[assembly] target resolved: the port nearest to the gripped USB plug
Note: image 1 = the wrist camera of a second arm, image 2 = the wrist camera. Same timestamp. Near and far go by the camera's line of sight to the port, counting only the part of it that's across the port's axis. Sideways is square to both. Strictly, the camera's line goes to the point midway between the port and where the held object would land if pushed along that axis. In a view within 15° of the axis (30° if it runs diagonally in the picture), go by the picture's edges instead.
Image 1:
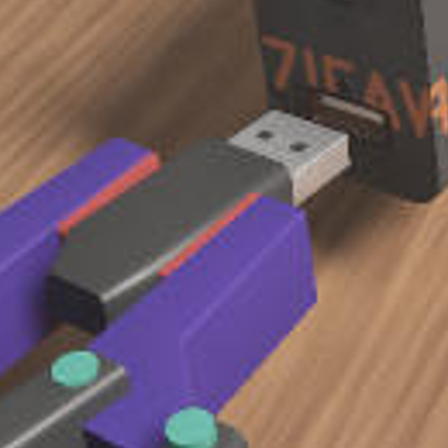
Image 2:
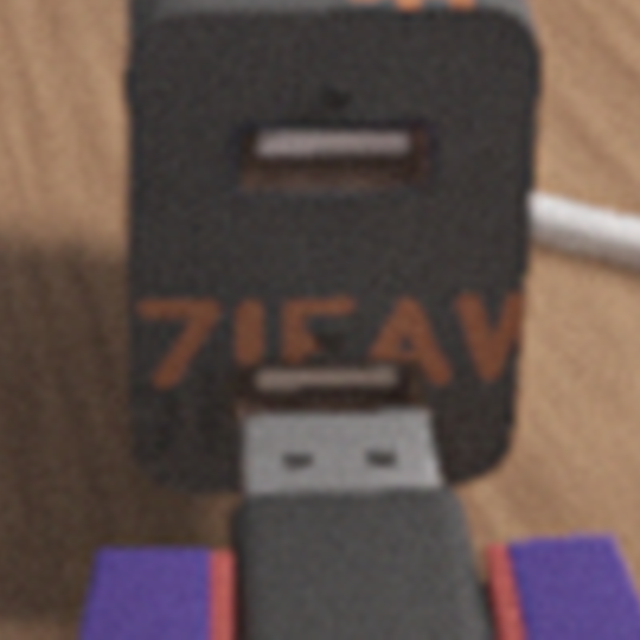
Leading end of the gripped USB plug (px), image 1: (311, 136)
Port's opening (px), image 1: (348, 117)
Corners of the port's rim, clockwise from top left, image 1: (309, 89), (385, 115), (388, 146), (313, 119)
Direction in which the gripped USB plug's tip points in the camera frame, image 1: [0.60, -0.32, 0.73]
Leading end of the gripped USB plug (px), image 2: (333, 439)
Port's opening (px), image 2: (326, 393)
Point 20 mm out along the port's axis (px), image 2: (342, 576)
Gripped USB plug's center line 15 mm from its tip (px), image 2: (348, 569)
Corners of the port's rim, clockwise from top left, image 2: (239, 370), (414, 366), (412, 415), (239, 419)
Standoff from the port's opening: 7.6 mm
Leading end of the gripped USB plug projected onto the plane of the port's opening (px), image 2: (327, 375)
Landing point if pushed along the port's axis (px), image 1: (347, 106)
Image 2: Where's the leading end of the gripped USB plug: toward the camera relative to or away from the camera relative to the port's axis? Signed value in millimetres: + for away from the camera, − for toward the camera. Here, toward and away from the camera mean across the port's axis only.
-1.8
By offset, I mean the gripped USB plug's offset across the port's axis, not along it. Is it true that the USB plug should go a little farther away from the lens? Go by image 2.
Yes
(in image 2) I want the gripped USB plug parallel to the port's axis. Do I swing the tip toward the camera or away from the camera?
Toward
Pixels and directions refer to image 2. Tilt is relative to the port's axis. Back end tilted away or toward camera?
toward
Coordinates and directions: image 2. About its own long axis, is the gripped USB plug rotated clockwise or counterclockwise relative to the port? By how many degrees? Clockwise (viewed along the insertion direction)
0°
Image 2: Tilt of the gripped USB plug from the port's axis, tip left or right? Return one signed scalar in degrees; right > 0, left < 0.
-1
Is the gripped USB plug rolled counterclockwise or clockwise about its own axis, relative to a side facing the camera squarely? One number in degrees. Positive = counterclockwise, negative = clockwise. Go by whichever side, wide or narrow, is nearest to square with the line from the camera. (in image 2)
-6
